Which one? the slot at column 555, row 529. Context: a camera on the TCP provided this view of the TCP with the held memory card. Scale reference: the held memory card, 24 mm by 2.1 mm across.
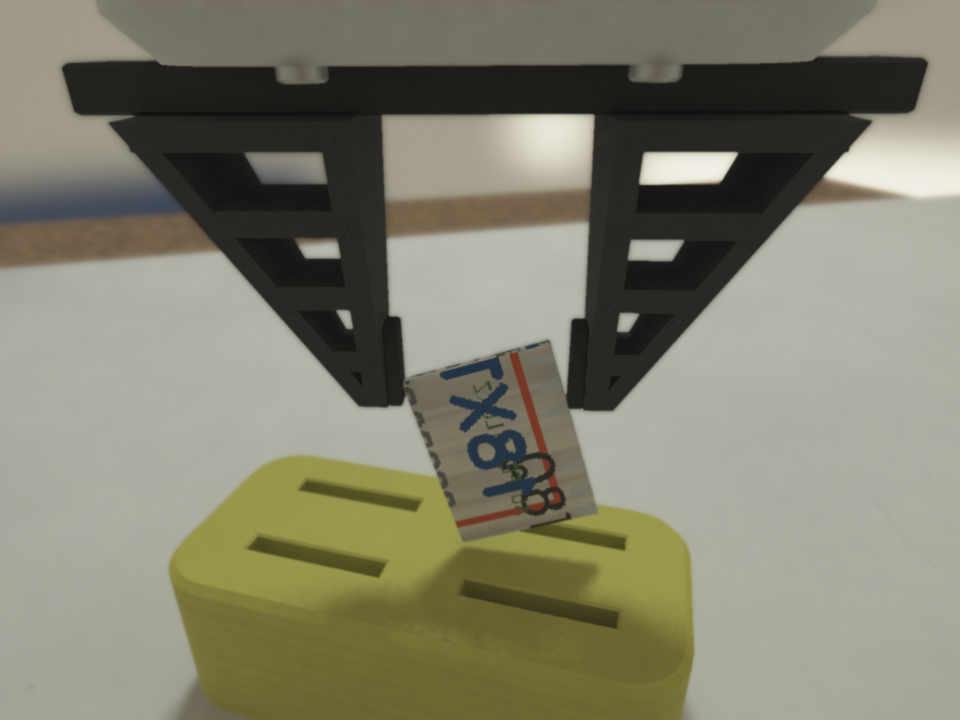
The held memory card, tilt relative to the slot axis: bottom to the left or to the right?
right
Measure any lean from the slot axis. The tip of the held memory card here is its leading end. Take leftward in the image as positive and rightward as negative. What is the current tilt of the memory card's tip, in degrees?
-17.5°
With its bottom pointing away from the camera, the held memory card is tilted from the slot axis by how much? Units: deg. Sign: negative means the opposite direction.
-2.0
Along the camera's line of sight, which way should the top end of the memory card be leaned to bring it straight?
Toward the camera
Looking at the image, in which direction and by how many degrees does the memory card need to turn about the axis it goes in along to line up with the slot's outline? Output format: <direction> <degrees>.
clockwise 13.0
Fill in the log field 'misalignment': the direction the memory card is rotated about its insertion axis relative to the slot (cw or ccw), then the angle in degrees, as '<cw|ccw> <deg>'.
ccw 13.0
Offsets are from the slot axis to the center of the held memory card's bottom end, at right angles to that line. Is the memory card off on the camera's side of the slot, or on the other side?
the camera's side
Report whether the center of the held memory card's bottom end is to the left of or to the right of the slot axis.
left
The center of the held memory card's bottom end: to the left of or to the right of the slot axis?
left
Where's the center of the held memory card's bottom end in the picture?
[529, 525]
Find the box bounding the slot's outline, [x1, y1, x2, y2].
[486, 511, 626, 549]
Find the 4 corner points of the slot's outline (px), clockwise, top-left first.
[491, 511], [626, 536], [625, 549], [486, 523]
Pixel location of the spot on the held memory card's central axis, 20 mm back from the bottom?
[496, 427]
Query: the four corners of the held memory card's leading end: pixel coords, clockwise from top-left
[464, 535], [597, 506], [598, 514], [463, 543]
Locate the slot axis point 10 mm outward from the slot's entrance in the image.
[558, 485]
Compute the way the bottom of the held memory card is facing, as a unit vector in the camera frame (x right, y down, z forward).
[0.29, 0.89, 0.35]
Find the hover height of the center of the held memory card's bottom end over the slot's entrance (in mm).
5.3
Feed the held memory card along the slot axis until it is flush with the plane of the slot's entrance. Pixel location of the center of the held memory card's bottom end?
[528, 548]
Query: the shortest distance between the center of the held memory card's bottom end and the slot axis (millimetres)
7.2
